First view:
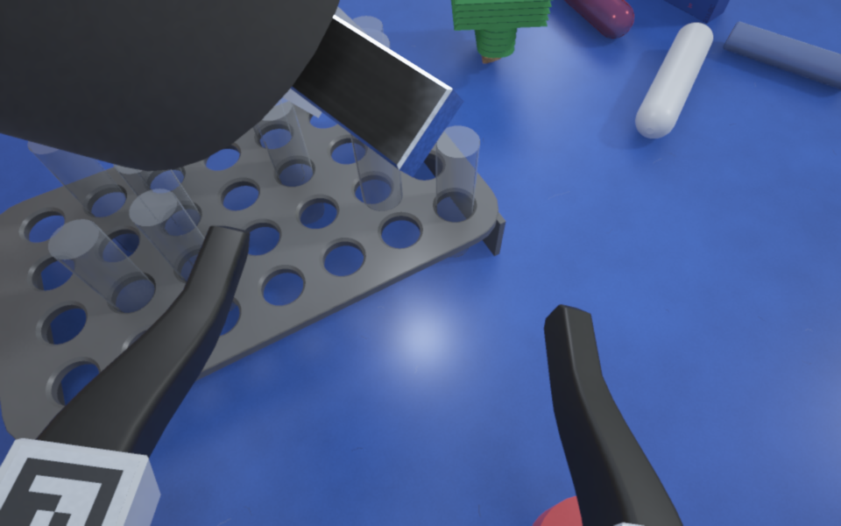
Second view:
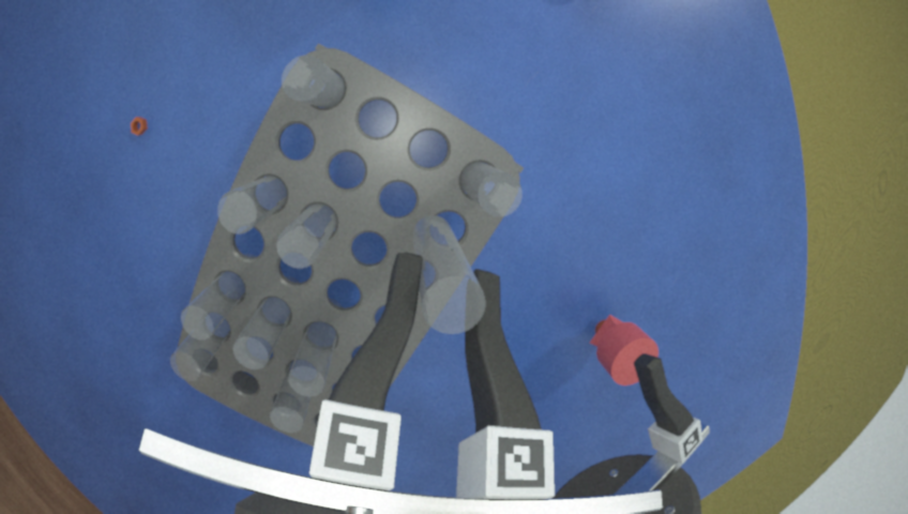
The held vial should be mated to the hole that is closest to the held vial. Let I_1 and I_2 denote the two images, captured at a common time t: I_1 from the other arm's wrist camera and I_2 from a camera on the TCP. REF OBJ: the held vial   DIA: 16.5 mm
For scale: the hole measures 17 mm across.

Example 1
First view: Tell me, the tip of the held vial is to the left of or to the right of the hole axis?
left

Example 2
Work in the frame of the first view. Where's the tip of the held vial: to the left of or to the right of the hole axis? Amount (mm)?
5.5 mm left

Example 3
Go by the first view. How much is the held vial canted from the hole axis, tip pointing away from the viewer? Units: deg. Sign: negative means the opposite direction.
0.0

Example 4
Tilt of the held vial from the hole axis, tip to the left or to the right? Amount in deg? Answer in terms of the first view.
0.0 degrees

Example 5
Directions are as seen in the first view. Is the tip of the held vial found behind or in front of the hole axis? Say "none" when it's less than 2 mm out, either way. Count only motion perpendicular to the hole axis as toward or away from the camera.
behind
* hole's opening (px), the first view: [400, 230]
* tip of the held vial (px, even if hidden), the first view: [382, 196]
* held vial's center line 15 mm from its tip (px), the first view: [379, 171]
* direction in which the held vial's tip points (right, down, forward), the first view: [0.03, 0.52, 0.85]
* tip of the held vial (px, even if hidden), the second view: [432, 233]
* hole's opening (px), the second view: [448, 230]
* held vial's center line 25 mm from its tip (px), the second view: [437, 252]
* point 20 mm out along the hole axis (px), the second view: [453, 242]
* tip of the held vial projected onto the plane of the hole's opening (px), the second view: [429, 225]
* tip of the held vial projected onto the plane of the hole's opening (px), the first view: [386, 218]

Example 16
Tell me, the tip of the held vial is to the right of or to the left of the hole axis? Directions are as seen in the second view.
left
